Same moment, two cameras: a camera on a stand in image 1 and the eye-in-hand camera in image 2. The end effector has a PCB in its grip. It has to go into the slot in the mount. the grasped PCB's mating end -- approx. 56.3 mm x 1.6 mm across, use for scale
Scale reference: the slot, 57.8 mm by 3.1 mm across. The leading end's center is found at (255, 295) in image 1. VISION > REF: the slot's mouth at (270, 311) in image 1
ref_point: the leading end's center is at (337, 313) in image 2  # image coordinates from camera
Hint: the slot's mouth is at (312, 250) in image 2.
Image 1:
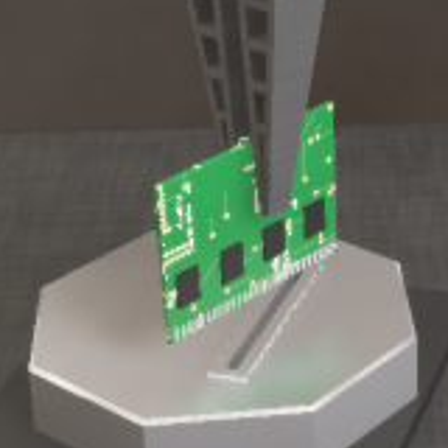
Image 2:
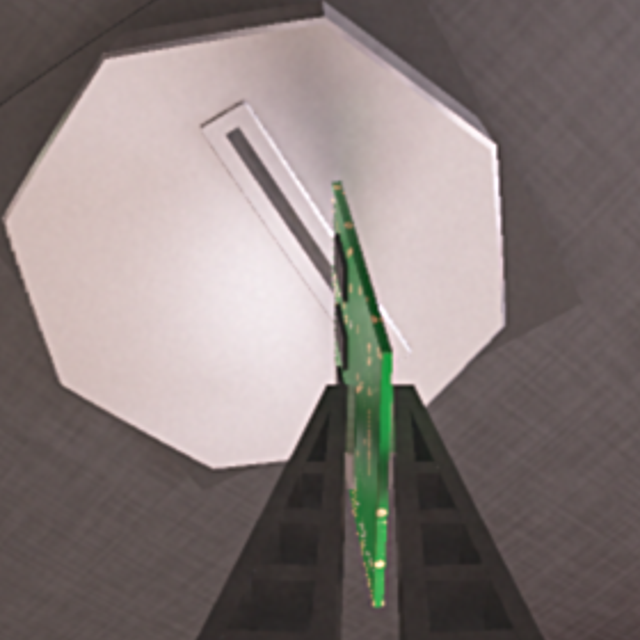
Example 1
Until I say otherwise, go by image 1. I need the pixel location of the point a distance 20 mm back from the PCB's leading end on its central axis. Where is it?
(251, 232)

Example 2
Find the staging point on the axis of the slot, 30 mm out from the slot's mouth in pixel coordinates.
(266, 212)

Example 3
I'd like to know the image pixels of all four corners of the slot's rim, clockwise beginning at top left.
(300, 259), (310, 261), (236, 369), (225, 368)

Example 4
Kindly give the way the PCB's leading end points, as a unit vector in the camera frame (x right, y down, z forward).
[-0.04, 0.87, 0.49]

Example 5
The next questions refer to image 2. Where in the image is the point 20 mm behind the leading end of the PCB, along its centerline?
(353, 381)

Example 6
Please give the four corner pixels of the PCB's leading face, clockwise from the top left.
(331, 185), (341, 184), (342, 417), (335, 418)

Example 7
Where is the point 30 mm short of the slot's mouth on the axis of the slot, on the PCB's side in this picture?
(315, 333)

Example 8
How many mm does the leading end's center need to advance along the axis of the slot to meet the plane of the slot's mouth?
10.3 mm

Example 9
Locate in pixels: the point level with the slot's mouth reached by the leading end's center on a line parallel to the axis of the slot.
(335, 286)

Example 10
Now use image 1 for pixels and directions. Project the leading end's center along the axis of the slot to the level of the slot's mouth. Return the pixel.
(256, 329)

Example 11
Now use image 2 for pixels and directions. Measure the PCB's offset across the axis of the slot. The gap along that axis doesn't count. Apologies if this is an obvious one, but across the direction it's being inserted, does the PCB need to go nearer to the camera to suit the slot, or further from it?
nearer

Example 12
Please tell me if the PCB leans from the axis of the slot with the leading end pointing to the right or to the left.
left

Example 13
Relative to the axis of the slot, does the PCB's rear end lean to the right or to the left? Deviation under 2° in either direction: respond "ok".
right

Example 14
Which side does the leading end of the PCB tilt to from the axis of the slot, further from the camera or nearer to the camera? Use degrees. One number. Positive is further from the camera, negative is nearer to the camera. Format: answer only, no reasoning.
-5

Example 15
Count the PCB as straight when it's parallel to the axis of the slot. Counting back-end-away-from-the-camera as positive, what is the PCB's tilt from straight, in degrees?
5 degrees

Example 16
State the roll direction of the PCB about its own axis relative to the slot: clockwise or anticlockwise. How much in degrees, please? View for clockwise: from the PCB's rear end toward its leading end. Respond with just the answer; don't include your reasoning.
30° clockwise

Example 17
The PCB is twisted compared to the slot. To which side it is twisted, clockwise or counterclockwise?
Clockwise

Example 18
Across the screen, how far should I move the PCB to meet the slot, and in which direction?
4.0 mm to the left

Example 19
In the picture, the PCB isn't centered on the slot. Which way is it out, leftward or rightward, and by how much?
Rightward, 4.0 mm

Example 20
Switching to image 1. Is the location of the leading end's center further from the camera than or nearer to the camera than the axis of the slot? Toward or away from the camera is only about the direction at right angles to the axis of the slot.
nearer

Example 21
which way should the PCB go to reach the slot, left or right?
right

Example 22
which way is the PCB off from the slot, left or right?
left
